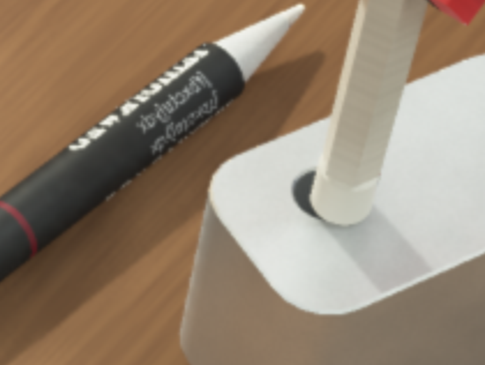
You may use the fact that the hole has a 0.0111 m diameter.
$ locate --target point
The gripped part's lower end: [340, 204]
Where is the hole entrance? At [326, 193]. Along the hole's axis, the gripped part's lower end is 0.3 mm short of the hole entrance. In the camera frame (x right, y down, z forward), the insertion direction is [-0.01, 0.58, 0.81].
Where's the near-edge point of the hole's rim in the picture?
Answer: [319, 217]
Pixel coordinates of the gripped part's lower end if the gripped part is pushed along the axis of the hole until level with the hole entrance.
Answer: [340, 205]
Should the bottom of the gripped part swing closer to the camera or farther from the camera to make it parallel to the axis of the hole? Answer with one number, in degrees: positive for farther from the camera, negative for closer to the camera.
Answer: -1
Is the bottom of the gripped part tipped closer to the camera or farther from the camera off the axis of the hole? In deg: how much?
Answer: 1 degree farther
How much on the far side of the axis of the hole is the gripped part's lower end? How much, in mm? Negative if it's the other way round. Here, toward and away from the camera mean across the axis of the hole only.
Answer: -1.8
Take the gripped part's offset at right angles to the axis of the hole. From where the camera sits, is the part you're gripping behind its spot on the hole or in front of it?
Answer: In front
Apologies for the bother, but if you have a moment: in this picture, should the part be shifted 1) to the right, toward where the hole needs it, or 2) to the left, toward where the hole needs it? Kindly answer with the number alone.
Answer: 2
